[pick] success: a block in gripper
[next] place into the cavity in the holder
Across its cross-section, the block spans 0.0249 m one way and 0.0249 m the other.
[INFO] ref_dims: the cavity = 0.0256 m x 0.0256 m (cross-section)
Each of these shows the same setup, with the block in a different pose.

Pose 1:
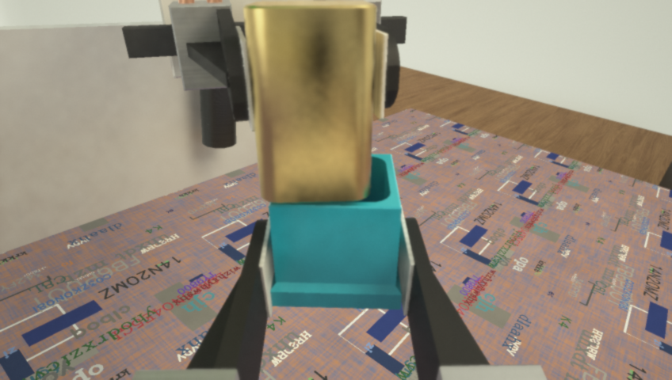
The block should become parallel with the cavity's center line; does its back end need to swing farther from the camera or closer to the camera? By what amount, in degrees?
closer, 2°

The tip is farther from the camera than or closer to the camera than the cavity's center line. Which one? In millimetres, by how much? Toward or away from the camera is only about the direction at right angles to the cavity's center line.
closer, 2.9 mm

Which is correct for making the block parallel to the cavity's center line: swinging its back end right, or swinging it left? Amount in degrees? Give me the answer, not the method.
0°

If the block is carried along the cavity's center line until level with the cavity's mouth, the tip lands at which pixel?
(315, 181)

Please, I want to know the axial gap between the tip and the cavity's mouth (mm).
0.7 mm

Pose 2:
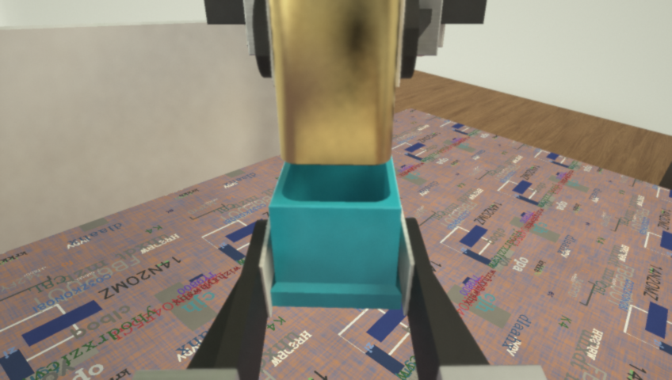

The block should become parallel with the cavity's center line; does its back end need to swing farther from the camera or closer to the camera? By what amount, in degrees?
0°

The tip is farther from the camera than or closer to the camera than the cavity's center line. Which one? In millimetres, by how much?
0.0 mm

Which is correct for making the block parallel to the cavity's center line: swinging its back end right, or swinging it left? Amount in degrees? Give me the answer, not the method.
0°

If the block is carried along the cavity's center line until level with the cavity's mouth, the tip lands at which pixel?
(337, 176)

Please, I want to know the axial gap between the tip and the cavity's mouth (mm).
8.7 mm

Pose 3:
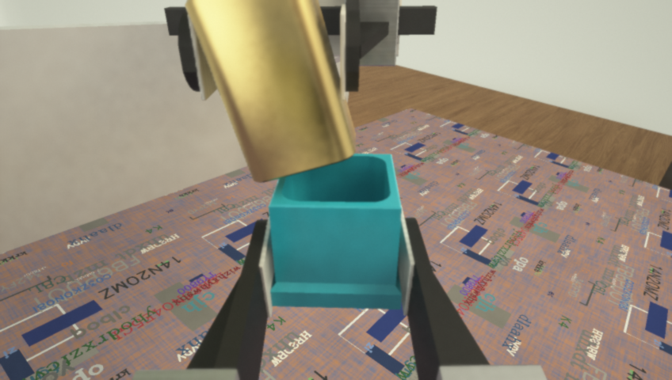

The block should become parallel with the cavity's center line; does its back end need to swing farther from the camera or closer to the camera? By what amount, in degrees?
closer, 8°

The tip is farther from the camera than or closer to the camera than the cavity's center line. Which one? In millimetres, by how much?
farther, 1.2 mm

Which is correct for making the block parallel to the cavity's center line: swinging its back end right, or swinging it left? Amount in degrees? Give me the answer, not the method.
right, 16°

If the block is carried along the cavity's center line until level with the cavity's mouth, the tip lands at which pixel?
(308, 174)

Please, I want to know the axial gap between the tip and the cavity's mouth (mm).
5.1 mm

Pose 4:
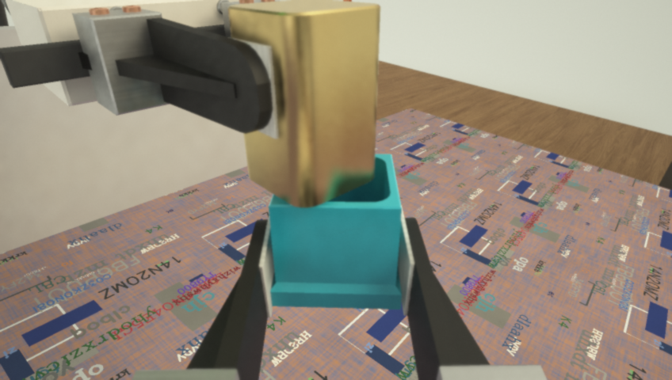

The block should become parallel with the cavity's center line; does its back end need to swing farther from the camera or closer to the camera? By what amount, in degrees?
0°

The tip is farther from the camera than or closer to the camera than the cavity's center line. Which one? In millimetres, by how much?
closer, 0.4 mm

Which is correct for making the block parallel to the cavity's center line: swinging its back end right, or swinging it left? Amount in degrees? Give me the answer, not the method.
0°

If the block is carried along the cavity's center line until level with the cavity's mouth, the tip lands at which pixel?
(311, 177)

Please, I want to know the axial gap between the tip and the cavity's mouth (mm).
0.2 mm

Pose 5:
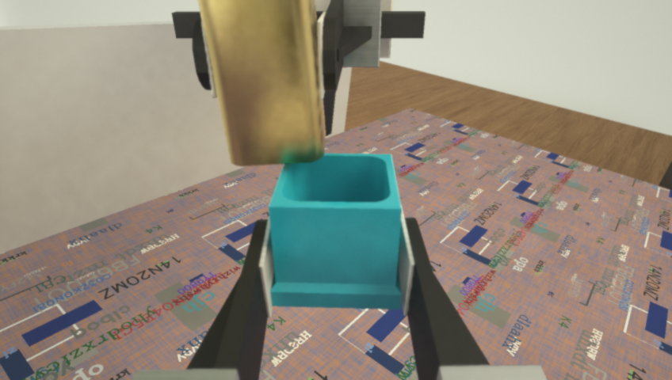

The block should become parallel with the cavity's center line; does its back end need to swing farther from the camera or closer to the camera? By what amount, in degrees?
0°

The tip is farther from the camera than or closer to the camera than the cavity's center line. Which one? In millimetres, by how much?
farther, 15.8 mm

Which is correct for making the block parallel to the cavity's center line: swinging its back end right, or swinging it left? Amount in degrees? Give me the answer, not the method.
right, 3°

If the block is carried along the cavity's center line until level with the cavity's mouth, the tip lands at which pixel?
(281, 153)

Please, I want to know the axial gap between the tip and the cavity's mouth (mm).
2.1 mm

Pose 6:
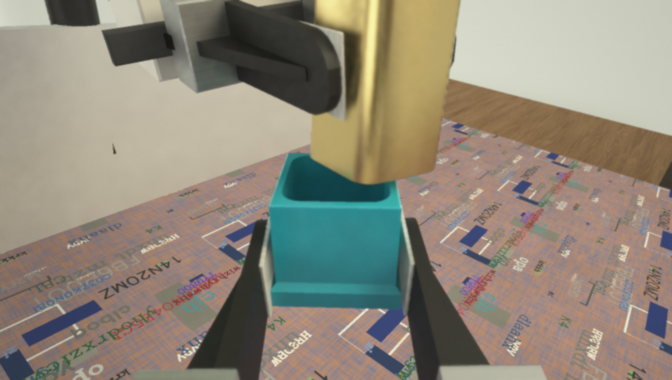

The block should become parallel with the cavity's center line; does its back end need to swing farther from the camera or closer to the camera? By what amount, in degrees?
closer, 6°

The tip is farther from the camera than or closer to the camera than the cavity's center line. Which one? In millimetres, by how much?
farther, 2.0 mm

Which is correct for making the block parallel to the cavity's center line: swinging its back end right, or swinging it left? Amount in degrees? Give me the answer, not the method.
left, 3°

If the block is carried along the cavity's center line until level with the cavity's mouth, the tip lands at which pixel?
(370, 173)

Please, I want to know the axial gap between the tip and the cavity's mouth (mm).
2.9 mm

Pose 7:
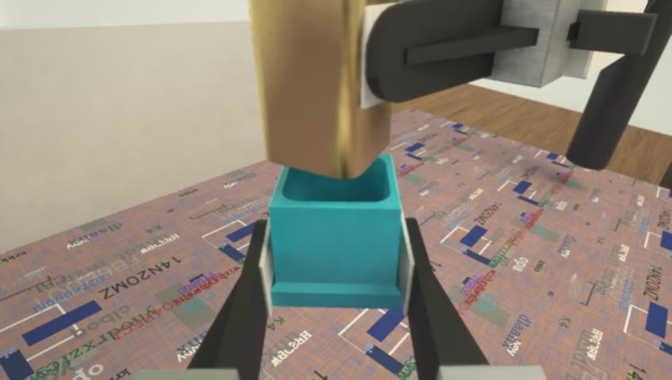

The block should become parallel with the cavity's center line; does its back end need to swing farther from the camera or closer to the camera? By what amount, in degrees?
farther, 3°

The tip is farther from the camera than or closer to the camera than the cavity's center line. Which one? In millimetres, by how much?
farther, 0.2 mm

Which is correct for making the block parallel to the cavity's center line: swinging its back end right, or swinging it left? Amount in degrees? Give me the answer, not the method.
0°

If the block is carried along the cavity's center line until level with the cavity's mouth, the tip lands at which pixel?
(329, 176)

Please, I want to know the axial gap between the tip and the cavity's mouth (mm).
7.3 mm

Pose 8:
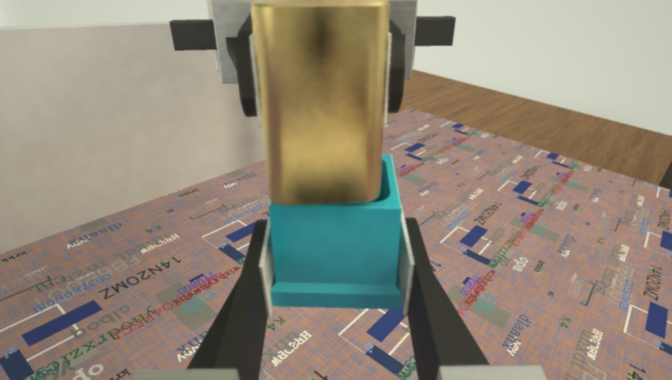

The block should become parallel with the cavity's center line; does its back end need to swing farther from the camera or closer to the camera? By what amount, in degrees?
0°

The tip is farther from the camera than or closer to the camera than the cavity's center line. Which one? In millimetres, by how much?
closer, 4.7 mm

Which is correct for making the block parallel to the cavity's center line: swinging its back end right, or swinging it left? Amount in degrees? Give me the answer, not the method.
0°

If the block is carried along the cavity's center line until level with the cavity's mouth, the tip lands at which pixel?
(323, 185)

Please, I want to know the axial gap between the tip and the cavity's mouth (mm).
1.7 mm
